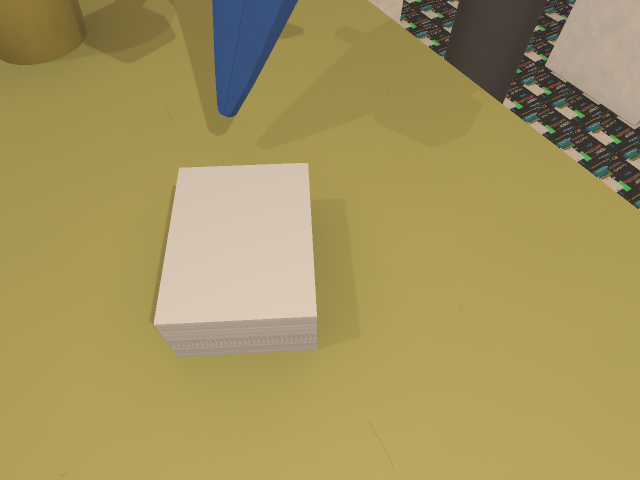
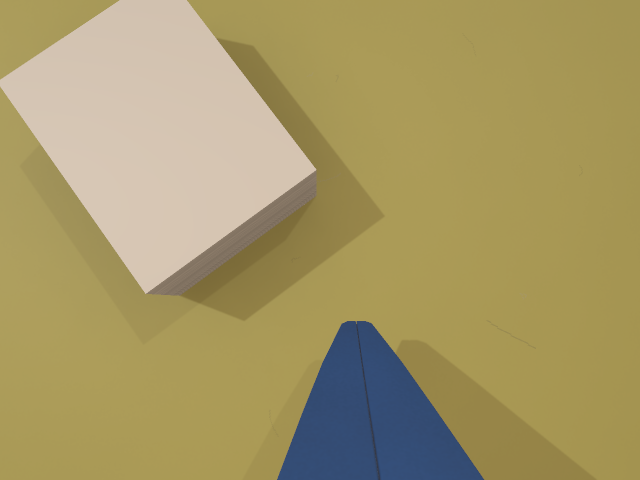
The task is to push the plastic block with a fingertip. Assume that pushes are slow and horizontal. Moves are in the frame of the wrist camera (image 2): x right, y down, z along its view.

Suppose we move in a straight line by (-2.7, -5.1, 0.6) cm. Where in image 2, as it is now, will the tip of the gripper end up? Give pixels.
(253, 130)

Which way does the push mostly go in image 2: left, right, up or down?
up

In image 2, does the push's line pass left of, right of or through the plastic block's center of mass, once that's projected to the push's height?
Right of it

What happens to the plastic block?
It slides, and turns counterclockwise by about 20° (seen from above).

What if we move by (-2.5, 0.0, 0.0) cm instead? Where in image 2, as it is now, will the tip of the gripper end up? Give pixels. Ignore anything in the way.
(256, 327)

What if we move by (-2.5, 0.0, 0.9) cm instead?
(261, 321)

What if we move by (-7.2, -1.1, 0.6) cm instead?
(84, 279)

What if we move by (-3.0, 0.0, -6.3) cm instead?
(158, 412)
